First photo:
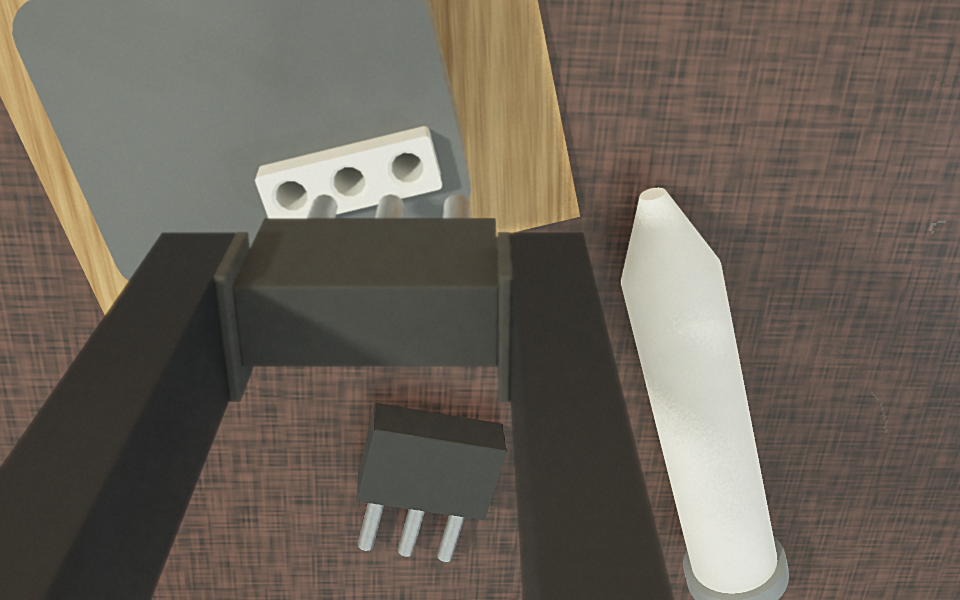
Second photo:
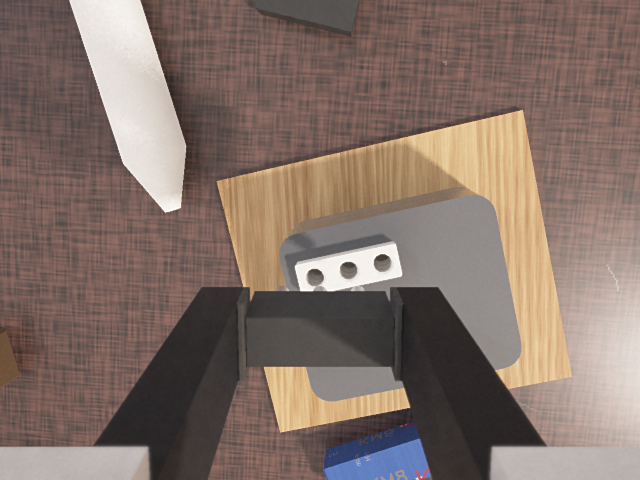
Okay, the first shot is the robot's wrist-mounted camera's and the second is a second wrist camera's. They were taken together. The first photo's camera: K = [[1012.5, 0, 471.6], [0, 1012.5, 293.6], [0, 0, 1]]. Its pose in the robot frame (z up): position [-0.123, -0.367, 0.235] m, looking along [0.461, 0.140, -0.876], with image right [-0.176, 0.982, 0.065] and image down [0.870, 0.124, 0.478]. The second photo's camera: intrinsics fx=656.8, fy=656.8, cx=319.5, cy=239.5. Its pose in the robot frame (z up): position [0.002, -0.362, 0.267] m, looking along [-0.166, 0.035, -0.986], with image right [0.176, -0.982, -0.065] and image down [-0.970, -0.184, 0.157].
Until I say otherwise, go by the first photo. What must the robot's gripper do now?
Tilt the held plug's back end 4° to the right, pivoting on its tip. Roll it 13° anticlockwise, as seen from its back end. Move the held plug 8.2 mm to the left and 4.2 mm away from the viewer. Then push it straight in.
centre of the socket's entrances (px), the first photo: (349, 183)
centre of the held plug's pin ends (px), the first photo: (391, 206)
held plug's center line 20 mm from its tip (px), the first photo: (382, 251)
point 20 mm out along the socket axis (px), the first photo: (344, 225)
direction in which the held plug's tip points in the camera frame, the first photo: [0.00, -0.45, 0.89]
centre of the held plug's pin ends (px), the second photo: (320, 293)
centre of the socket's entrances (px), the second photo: (348, 270)
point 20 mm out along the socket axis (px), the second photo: (347, 283)
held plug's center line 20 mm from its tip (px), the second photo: (320, 311)
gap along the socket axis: 19.5 mm
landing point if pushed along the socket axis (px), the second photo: (323, 279)
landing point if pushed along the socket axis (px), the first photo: (391, 166)
